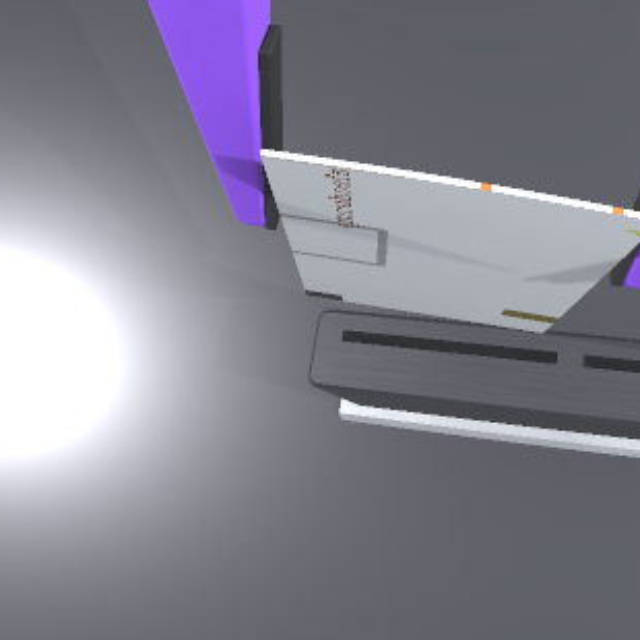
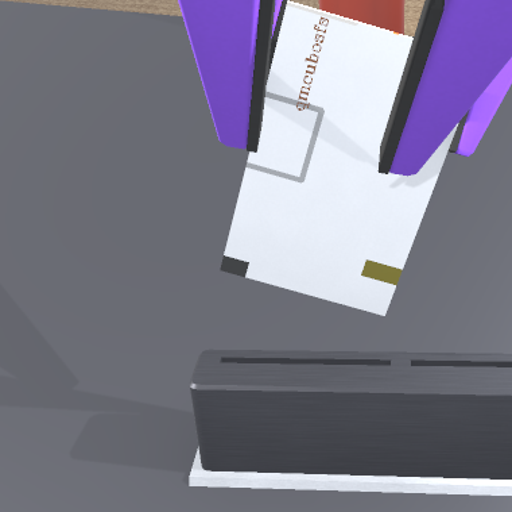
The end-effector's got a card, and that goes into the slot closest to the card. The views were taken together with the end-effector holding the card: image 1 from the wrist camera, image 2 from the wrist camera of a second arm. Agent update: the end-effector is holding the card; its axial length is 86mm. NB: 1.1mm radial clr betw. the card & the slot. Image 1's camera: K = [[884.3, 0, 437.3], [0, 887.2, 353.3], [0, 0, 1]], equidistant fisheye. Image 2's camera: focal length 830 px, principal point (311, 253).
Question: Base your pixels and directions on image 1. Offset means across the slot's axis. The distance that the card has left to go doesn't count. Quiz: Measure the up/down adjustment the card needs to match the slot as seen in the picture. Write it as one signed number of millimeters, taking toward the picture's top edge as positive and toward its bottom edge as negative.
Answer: -2.9 mm

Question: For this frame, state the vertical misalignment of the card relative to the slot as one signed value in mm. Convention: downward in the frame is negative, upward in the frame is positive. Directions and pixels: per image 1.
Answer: +2.9 mm

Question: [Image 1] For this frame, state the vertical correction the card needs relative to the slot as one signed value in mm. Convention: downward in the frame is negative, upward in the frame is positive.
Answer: -2.9 mm

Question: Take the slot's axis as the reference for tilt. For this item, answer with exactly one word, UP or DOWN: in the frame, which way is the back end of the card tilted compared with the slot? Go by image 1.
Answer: DOWN

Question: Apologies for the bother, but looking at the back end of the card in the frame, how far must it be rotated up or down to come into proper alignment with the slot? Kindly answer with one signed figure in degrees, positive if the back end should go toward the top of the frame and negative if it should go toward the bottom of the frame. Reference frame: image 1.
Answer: +2.5°

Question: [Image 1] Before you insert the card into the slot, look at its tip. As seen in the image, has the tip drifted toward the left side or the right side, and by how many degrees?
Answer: The left side, 17.7 degrees

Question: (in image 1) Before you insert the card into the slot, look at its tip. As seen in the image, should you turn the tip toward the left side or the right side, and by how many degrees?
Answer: The right side, 17.7 degrees

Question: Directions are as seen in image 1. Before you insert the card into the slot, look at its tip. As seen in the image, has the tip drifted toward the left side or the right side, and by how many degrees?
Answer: The left side, 17.7 degrees

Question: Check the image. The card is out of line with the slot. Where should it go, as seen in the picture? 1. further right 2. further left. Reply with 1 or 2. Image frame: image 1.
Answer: 2

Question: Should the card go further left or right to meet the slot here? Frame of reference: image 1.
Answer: left

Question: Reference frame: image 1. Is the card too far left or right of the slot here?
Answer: right
